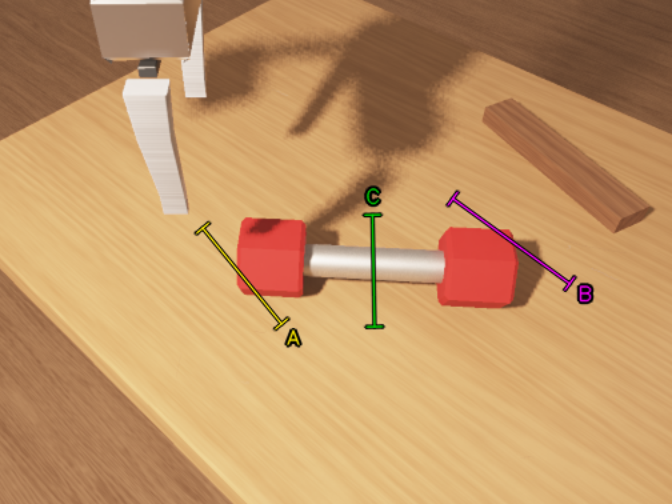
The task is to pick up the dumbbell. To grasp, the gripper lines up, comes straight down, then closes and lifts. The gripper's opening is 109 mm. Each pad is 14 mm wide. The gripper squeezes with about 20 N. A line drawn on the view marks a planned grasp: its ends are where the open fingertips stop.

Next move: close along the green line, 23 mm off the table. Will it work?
Yes
